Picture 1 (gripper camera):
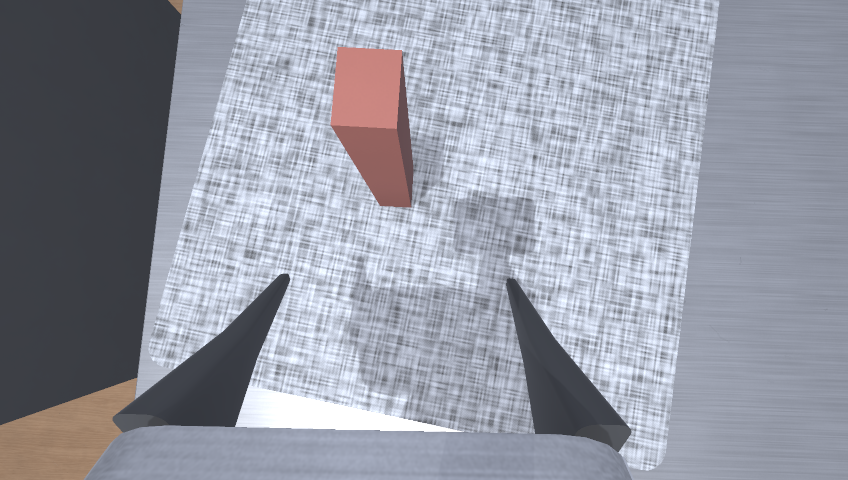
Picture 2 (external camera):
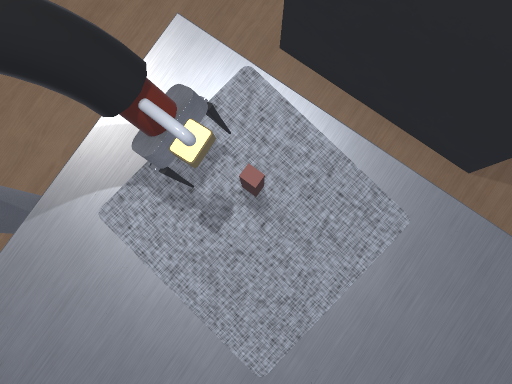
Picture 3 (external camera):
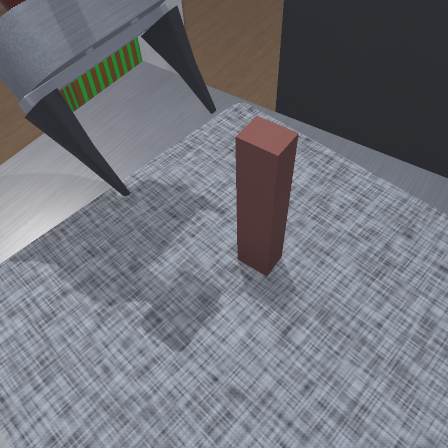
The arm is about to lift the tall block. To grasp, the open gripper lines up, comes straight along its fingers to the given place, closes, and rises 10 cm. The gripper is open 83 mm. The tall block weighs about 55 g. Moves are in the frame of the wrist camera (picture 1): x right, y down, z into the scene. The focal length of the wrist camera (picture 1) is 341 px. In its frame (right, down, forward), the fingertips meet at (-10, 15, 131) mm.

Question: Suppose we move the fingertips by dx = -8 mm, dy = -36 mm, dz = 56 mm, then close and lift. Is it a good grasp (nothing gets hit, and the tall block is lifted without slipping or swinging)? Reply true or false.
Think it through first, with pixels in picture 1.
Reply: Open fingertips: (314, 200) and (466, 204)
Their height above the table: 34 mm
Way in: clear.
Between the pads: nothing. They close 4 mm to the side of it.
Answer: false

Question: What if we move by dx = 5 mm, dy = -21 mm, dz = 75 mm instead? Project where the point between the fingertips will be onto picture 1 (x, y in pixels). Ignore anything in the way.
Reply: (415, 229)

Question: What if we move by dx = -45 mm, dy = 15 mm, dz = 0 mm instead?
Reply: (281, 318)

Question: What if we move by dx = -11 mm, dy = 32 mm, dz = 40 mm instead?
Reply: (382, 334)

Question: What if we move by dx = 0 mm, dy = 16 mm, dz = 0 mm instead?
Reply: (397, 321)
